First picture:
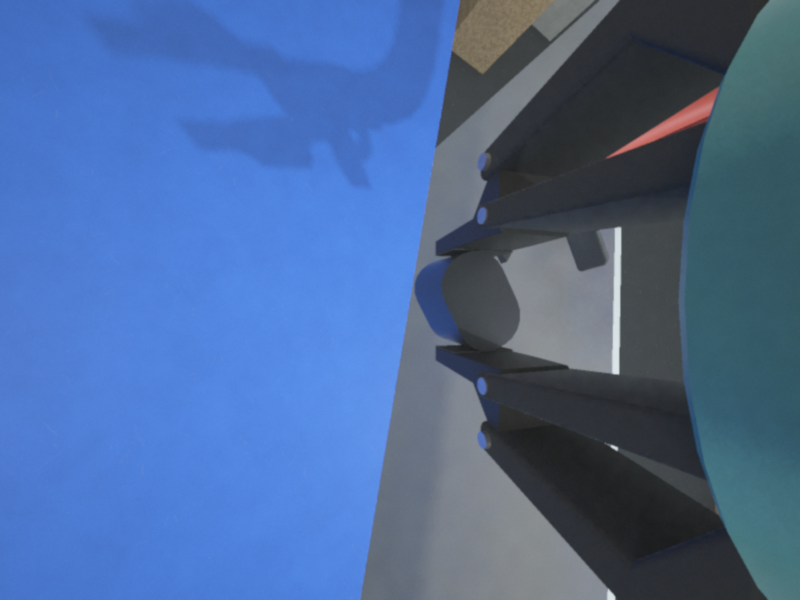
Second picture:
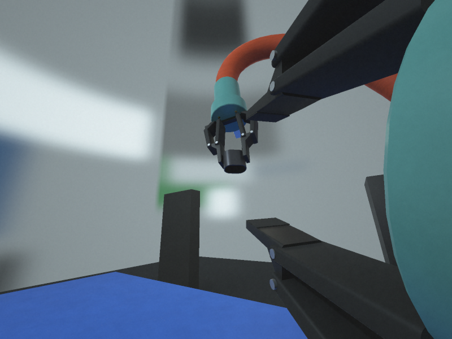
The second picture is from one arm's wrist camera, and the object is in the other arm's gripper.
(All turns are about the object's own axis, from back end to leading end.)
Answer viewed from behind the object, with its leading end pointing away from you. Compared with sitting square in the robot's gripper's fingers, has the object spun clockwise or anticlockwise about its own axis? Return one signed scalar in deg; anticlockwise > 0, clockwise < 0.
28
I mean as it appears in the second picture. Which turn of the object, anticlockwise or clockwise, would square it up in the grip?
anticlockwise
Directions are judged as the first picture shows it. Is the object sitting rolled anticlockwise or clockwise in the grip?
anticlockwise
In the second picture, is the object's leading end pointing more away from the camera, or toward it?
toward
